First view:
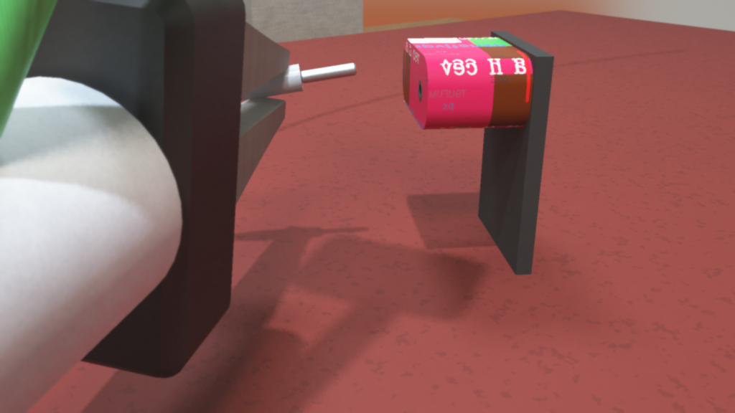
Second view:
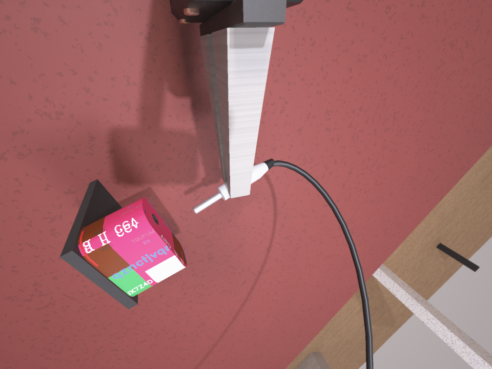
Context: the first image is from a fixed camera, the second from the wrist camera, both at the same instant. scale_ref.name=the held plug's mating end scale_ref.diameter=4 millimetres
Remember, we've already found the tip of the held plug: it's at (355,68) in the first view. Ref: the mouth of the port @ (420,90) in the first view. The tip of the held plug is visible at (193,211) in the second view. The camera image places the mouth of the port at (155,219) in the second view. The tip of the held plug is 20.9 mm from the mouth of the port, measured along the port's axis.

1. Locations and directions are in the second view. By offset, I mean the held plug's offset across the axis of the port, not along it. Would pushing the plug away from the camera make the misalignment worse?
No

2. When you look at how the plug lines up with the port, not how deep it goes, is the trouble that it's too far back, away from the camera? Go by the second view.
No

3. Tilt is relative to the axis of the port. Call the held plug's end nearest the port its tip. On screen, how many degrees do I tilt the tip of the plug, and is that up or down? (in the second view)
4.4°, up

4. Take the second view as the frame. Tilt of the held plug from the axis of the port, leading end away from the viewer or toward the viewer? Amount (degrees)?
6.8° toward

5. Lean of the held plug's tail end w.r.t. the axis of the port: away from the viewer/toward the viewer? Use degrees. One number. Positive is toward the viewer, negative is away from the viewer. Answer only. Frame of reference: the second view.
-6.8

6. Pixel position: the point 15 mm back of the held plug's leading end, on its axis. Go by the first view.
(310,76)

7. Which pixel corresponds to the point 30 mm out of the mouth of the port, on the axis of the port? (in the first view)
(328,92)

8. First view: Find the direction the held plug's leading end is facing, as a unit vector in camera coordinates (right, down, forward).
[0.99, -0.17, 0.04]

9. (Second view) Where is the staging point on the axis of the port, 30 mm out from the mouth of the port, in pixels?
(203,194)

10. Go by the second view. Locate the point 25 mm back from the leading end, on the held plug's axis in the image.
(231,187)

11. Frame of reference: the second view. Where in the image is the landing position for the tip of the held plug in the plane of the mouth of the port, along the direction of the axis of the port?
(158,229)

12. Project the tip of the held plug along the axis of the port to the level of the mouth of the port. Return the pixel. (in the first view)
(419,67)
